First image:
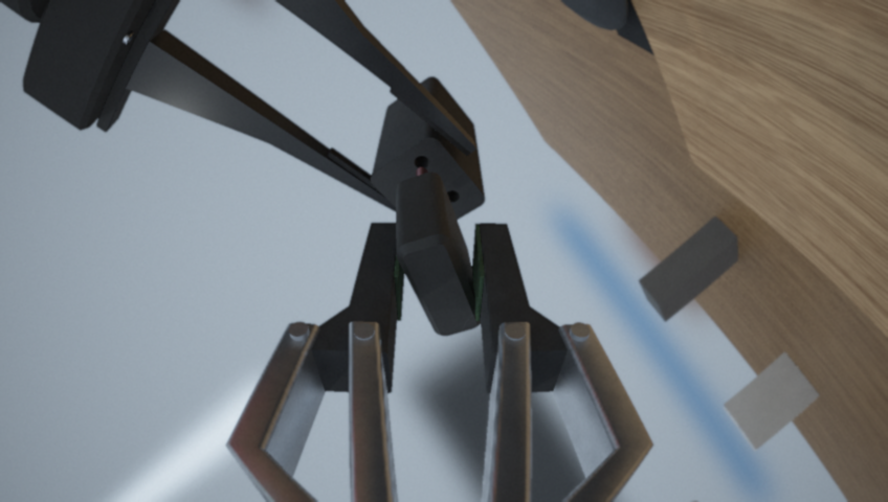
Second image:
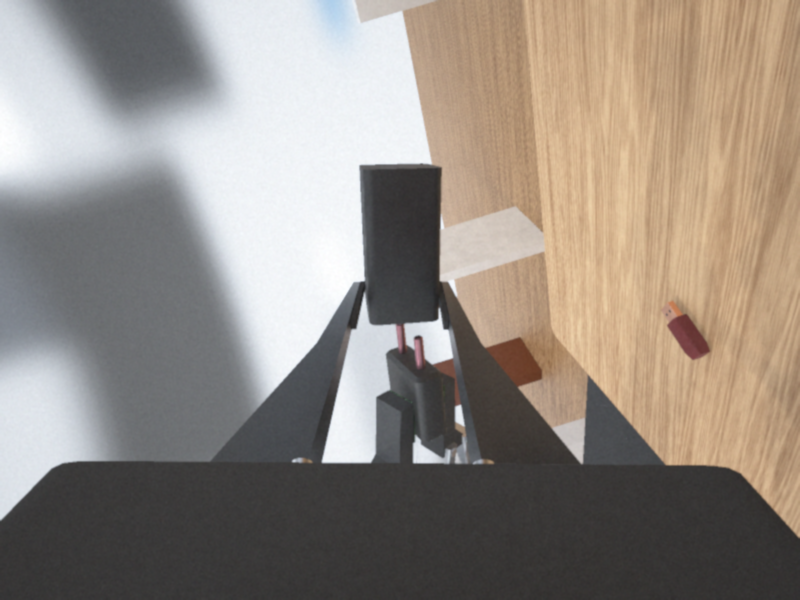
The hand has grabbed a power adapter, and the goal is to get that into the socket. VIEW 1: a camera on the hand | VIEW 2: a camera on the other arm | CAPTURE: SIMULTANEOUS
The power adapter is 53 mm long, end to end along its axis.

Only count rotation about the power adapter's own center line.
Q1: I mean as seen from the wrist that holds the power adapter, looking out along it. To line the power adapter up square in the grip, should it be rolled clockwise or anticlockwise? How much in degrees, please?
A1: Clockwise, 19°
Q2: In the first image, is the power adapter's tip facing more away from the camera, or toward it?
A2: Away
